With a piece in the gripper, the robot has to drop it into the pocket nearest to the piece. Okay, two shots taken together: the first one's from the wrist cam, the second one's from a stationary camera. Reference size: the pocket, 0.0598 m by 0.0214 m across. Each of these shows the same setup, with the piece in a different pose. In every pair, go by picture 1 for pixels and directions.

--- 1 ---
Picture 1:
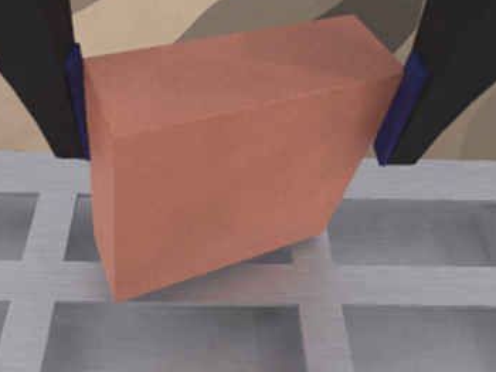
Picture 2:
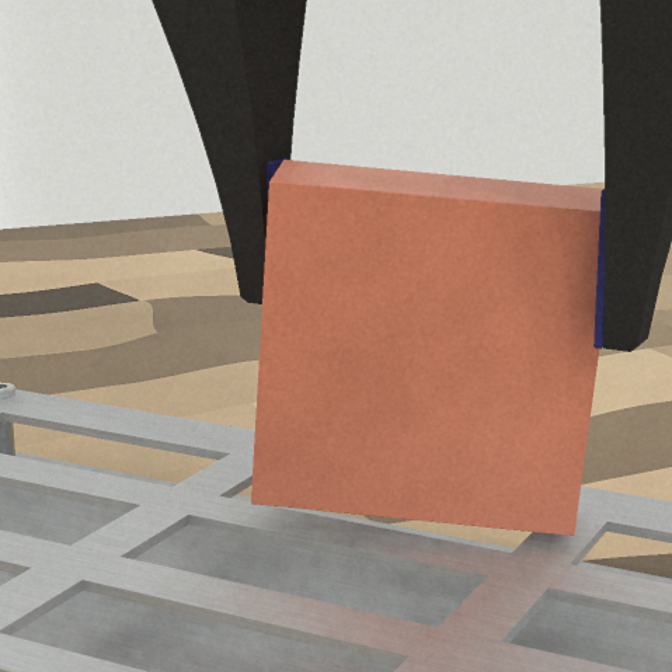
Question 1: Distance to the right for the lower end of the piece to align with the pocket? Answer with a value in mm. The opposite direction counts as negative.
-9
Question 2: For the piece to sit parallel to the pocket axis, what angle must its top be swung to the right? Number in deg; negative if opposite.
-5
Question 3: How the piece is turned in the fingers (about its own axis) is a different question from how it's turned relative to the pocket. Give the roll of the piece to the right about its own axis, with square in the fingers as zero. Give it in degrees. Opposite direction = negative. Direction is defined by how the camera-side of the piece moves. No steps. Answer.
23
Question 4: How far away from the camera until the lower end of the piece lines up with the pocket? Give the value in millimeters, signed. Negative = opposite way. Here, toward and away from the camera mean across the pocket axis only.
5

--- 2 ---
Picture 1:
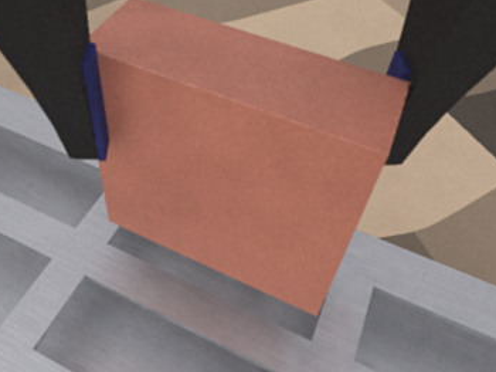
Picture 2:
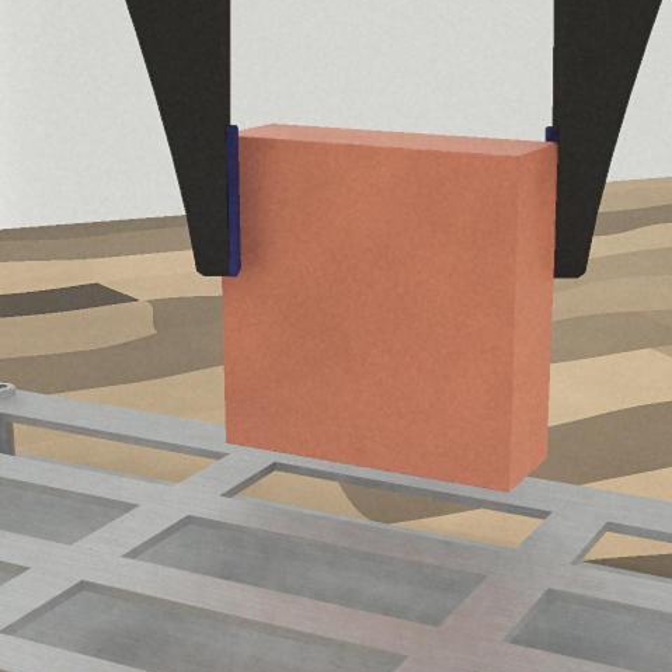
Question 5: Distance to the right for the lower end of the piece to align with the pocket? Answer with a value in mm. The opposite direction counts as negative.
0
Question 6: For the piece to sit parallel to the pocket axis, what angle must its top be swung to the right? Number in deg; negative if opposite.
0
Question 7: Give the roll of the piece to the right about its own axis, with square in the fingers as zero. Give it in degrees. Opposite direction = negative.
-26
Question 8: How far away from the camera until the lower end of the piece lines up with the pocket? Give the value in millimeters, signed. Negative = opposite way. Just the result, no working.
0

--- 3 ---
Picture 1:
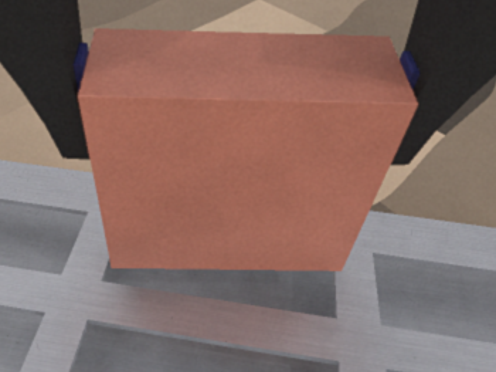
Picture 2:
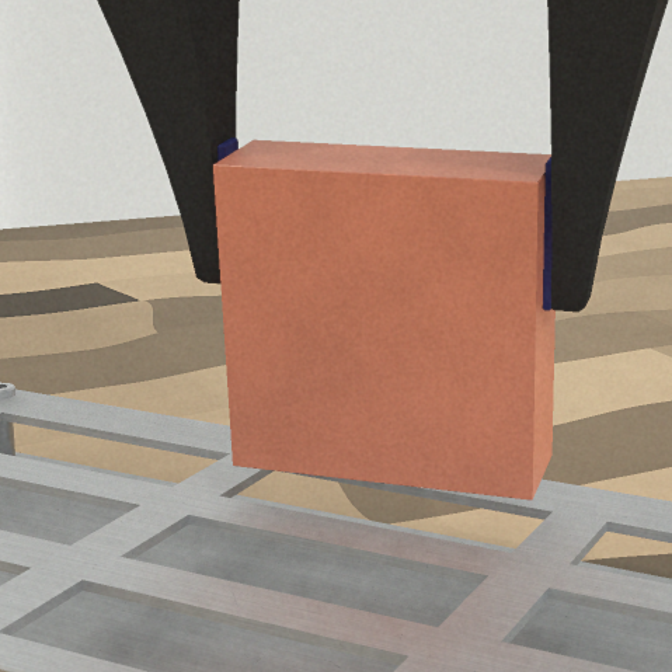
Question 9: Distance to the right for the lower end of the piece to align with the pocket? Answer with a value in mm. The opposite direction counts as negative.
0
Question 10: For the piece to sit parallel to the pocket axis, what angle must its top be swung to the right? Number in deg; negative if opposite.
-1
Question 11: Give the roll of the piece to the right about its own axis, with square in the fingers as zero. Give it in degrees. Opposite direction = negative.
0
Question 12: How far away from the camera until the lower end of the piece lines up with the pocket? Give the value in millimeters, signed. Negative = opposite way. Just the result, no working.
-3
